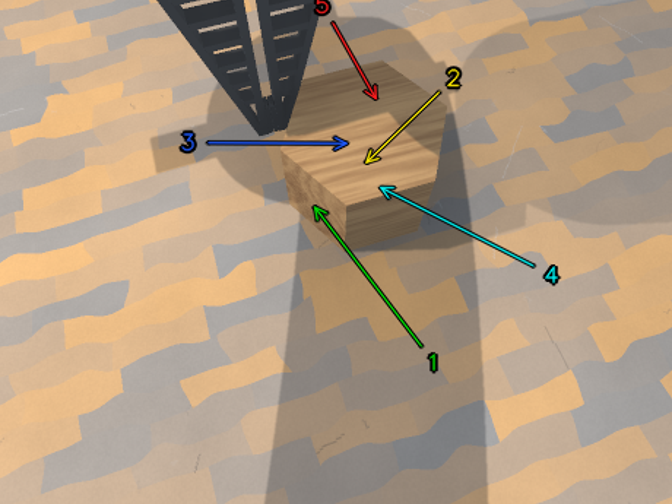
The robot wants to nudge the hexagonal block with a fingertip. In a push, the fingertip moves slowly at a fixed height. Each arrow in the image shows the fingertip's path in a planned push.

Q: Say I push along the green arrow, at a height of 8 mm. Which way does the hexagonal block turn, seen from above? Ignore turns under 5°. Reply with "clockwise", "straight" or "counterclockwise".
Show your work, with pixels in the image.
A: The push goes from (421, 346) to (315, 207).
In the image, it goes mostly up.
The center of mass is at (362, 158). Projected to the push's height, it's at (361, 174).
The push's line passes left of the center of mass.
Pushing up, left of the center of mass, turns it clockwise.
Answer: clockwise
